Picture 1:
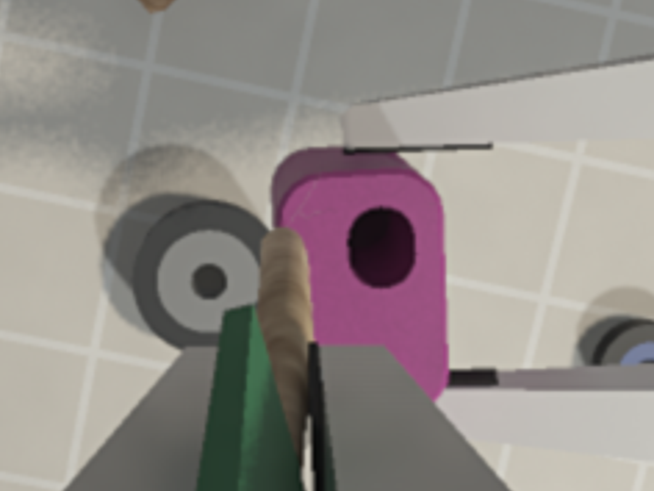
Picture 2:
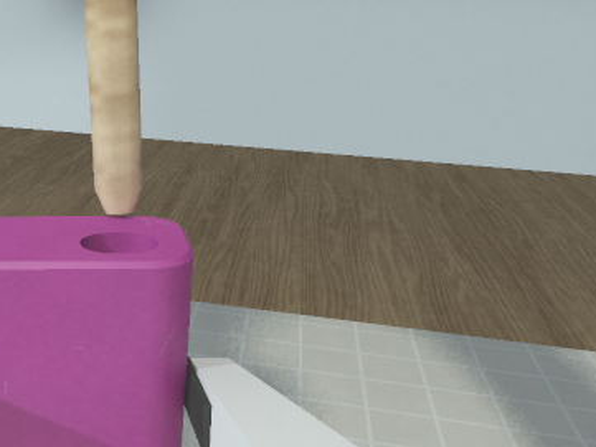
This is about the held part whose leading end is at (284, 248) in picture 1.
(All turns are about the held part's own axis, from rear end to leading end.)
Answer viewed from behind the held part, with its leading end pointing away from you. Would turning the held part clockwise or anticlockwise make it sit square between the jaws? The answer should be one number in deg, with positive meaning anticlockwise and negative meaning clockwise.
-14.7

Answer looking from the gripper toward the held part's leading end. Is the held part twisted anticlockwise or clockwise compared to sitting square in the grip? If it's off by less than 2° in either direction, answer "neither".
anticlockwise

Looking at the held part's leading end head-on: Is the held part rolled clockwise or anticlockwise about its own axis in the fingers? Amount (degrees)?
14.7° clockwise
